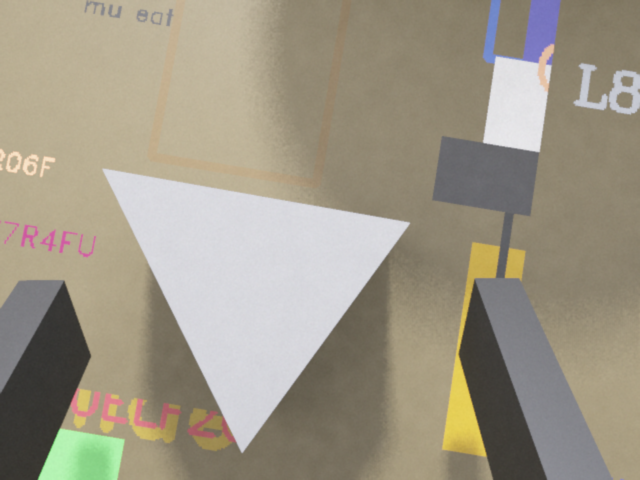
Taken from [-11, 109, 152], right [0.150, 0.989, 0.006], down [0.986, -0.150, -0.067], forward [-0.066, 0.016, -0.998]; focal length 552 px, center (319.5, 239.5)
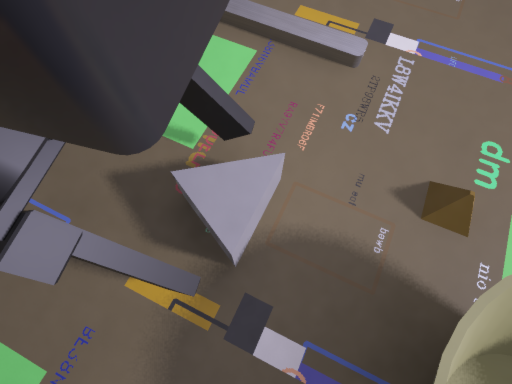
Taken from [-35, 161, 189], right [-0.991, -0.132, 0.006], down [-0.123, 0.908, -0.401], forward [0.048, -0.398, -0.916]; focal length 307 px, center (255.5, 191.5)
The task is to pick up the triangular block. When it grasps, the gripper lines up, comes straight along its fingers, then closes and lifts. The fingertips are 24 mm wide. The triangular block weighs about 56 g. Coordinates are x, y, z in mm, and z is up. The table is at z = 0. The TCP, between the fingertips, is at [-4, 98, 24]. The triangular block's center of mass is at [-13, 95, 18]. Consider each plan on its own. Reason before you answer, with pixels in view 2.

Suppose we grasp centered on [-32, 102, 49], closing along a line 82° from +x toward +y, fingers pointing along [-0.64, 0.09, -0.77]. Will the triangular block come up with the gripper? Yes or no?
Open fingertips: [238, 285] and [285, 126]
Their height above the table: 49 mm
Way in: clear.
Between the pads: nothing. They close 7 mm short of it.
Answer: No

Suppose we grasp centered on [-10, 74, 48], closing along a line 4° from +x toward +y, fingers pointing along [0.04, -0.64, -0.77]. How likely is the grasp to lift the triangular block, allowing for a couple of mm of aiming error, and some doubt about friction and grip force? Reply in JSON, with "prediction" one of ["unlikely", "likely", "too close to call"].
Open fingertips: [149, 140] and [311, 150]
Their height above the table: 48 mm
Way in: clear.
Between the pads: nothing. They close 6 mm short of it.
Answer: {"prediction": "unlikely"}
